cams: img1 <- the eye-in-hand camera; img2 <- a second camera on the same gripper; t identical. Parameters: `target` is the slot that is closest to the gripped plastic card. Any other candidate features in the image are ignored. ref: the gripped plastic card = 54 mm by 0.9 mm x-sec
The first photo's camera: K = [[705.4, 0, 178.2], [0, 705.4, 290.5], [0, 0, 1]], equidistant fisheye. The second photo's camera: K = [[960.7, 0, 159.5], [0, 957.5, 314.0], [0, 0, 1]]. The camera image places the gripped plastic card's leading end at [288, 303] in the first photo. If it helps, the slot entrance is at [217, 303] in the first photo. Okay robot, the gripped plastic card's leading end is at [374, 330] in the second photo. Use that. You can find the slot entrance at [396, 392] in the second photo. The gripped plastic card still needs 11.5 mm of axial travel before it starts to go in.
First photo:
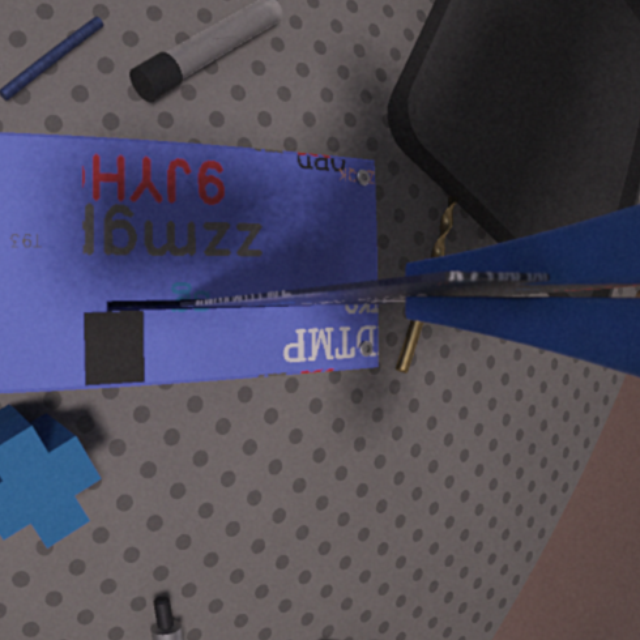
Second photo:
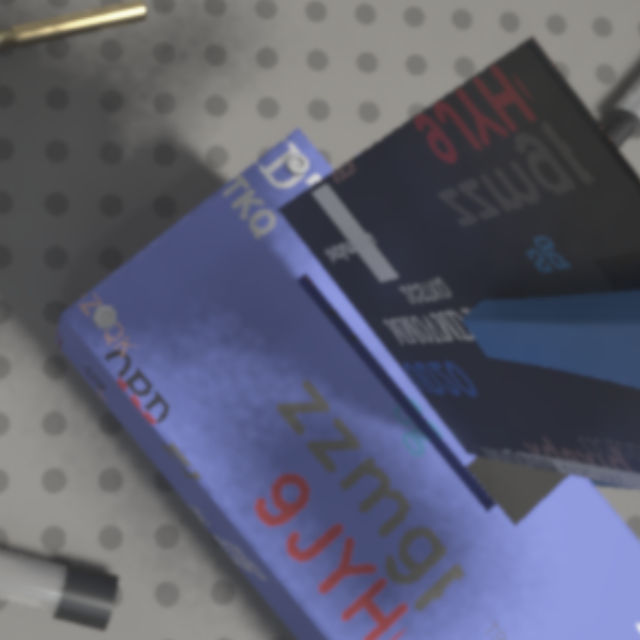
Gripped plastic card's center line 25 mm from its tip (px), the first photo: [347, 298]
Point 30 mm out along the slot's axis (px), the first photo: [281, 306]
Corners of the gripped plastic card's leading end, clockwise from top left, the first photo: [185, 302], [376, 300], [376, 304], [185, 306]
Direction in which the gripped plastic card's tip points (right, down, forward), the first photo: [-0.34, 0.05, 0.94]
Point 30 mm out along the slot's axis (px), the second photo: [469, 382]
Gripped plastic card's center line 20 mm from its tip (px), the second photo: [419, 325]
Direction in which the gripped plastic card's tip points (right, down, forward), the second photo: [-0.12, 0.06, 0.99]
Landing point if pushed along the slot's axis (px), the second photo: [352, 337]
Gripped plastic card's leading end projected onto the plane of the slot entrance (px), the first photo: [264, 302]
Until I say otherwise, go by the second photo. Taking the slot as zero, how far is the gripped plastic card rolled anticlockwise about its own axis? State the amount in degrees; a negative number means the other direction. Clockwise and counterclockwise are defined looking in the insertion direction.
-0.8
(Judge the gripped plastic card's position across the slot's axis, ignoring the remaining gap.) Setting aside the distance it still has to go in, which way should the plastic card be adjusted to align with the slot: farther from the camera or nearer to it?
Farther
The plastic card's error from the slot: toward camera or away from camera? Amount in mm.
Toward camera, 5.8 mm.
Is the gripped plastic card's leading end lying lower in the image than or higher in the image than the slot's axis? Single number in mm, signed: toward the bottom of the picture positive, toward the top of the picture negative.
-11.5
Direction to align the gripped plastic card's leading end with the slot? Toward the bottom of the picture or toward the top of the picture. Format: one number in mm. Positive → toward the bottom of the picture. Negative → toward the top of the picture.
11.5
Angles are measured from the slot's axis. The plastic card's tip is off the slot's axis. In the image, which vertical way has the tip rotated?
Up
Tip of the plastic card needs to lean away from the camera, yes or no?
No
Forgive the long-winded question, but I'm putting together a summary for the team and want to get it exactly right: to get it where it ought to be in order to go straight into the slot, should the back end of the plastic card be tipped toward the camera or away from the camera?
Away
